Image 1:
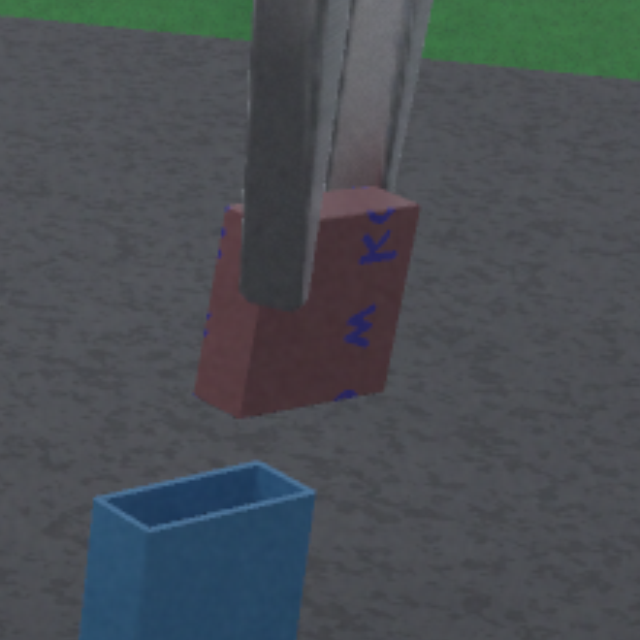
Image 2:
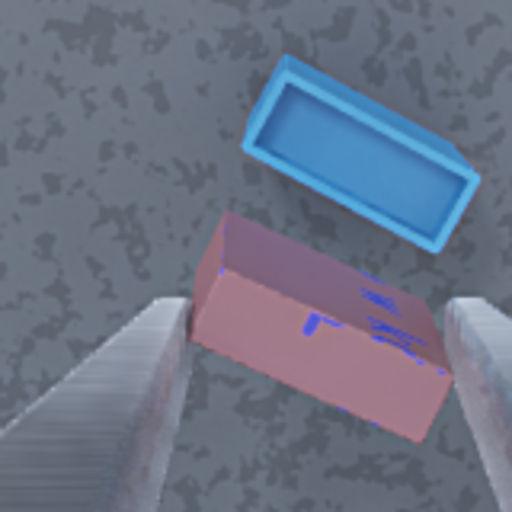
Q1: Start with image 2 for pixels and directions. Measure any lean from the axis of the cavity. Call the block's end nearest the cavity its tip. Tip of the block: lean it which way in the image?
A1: Right

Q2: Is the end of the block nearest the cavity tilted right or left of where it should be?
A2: left

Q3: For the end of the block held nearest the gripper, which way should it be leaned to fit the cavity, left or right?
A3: left

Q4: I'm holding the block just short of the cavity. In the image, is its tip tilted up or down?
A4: Up

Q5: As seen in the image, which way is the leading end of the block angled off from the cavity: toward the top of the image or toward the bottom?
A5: top

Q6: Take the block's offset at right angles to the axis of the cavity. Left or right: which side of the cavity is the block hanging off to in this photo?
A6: left

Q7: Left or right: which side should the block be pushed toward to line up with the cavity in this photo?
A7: right

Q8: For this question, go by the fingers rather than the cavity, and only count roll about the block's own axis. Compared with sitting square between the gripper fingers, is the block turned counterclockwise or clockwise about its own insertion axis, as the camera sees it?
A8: Clockwise

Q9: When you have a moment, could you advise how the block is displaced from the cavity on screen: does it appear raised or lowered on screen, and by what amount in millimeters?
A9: Lowered, 15.1 mm

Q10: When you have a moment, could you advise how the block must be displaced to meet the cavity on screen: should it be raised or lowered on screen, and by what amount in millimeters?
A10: Raised, 15.1 mm

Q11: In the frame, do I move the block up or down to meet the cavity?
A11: up

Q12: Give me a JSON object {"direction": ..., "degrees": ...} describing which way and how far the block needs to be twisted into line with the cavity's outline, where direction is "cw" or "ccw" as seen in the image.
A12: {"direction": "cw", "degrees": 3}

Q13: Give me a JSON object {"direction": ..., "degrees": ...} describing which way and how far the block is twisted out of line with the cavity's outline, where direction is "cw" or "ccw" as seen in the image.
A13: {"direction": "ccw", "degrees": 3}
